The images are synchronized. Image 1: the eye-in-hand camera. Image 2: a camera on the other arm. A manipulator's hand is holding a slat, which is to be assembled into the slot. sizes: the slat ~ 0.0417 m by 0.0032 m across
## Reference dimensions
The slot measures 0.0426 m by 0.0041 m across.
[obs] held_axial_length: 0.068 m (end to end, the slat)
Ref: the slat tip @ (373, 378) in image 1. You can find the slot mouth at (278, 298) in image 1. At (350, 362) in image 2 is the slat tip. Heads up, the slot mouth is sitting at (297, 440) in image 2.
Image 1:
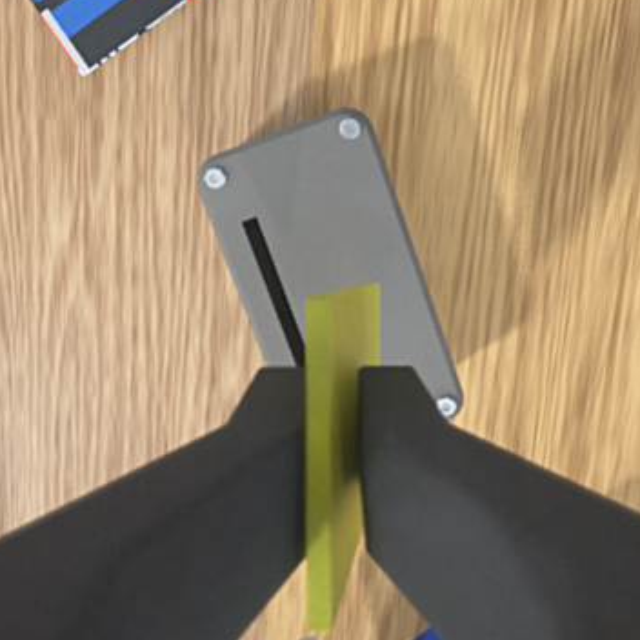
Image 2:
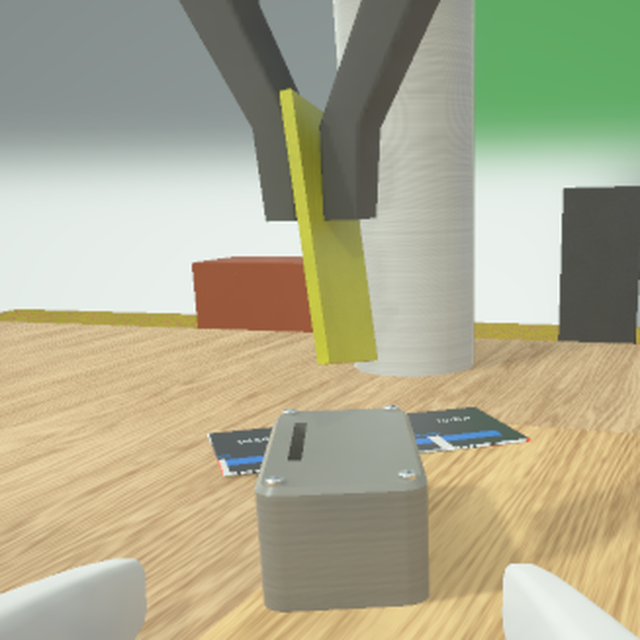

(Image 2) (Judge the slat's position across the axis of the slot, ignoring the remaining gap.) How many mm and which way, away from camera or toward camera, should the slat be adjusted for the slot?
19.3 mm away from the camera.
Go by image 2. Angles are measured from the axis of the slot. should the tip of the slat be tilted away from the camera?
yes
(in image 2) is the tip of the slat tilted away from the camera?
no
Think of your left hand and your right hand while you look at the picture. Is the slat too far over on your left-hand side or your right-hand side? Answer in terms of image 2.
It's too far over on the right-hand side.
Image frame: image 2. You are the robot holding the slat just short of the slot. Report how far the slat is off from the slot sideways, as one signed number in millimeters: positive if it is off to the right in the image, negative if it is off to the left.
+16.4 mm
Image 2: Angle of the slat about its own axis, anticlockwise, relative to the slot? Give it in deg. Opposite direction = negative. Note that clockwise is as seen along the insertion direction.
-19
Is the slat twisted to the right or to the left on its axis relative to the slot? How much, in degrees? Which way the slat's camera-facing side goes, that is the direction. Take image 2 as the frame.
19° left
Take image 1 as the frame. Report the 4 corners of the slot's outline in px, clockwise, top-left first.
(241, 221), (256, 216), (315, 371), (300, 377)
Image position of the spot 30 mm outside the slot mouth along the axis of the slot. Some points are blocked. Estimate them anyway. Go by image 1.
(268, 328)
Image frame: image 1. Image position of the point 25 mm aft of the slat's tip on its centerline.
(359, 400)
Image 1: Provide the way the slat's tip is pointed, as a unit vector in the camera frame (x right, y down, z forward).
[0.19, -0.02, 0.98]
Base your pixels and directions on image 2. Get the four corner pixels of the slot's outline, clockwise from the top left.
(294, 423), (307, 422), (301, 460), (287, 461)
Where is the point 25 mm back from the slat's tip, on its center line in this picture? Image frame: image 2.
(338, 271)
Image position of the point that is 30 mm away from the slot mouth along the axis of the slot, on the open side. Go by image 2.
(291, 342)
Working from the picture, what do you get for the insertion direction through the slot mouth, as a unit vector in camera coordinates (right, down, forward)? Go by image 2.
[0.02, 0.95, 0.31]
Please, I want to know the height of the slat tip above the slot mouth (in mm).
27.0
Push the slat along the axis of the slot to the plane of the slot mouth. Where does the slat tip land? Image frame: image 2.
(354, 455)
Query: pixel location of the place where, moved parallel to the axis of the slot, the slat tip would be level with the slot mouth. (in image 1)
(367, 344)
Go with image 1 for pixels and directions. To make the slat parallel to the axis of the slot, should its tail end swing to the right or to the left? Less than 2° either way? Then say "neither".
Right
